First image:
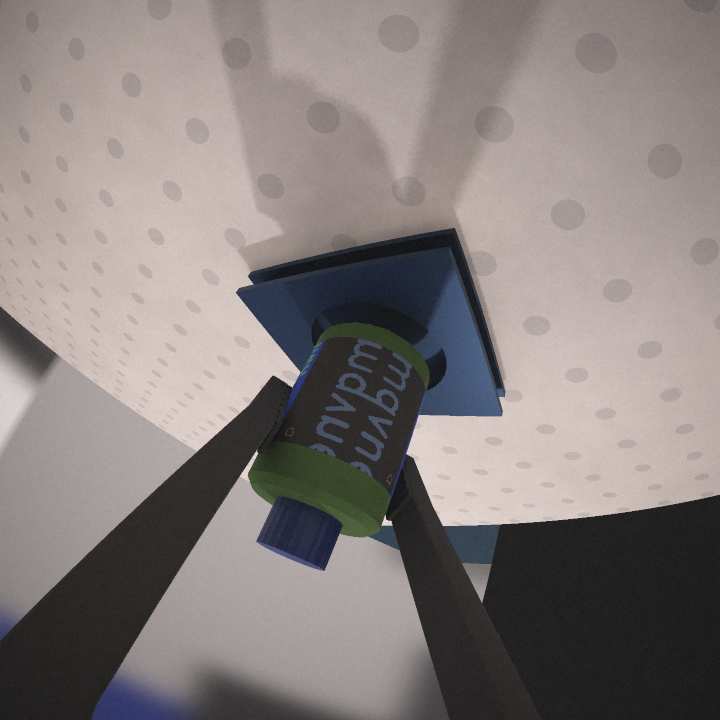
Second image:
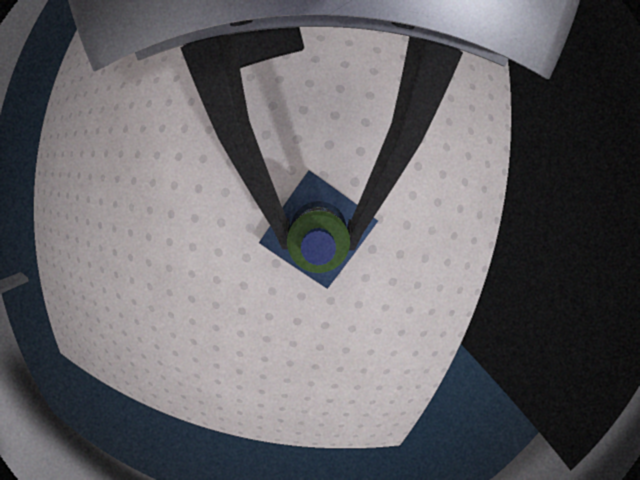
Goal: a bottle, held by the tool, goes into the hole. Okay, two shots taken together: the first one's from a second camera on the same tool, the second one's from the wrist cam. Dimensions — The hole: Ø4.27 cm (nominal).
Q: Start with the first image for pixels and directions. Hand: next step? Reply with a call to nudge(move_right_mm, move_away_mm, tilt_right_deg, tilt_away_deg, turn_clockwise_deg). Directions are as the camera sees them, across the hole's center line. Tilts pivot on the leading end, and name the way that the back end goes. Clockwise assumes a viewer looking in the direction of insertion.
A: nudge(0.1, -0.4, 2, 1, 0)
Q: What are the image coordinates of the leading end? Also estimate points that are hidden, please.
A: (374, 359)
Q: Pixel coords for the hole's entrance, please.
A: (376, 354)
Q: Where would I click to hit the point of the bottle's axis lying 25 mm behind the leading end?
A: (344, 430)
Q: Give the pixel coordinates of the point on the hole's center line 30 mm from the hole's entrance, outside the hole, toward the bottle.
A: (343, 441)
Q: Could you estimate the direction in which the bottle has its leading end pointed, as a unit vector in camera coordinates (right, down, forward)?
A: [0.34, -0.75, 0.56]
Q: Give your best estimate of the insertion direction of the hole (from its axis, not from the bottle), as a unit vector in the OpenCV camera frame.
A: [0.31, -0.77, 0.56]
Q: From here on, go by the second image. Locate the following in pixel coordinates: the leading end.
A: (318, 230)
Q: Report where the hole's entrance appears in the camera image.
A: (318, 229)
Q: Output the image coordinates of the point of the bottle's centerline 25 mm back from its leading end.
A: (318, 236)
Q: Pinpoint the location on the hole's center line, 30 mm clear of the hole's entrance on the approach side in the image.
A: (320, 236)
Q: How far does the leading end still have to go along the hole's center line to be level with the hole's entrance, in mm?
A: 1.9 mm
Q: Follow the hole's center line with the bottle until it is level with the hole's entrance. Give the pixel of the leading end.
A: (318, 230)
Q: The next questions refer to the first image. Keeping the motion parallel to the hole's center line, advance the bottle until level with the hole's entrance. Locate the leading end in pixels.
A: (376, 354)
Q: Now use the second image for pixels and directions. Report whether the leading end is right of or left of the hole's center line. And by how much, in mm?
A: 0.0 mm
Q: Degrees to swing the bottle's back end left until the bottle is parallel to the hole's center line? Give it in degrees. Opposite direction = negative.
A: -2
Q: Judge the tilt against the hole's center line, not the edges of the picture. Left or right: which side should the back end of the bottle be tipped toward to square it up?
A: Right
